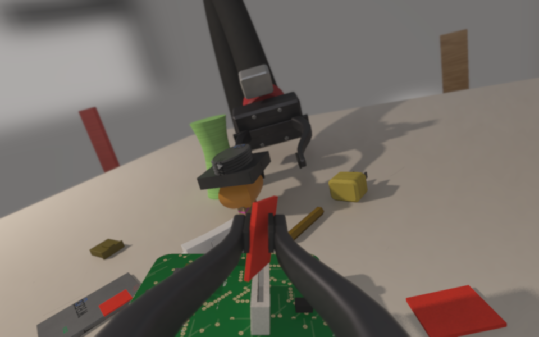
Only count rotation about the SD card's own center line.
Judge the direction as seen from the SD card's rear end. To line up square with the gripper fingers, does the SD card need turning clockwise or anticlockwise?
anticlockwise
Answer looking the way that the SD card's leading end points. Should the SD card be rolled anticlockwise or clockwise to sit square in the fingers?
anticlockwise
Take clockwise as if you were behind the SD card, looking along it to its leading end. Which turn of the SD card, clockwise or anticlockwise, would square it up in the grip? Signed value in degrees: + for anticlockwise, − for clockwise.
22
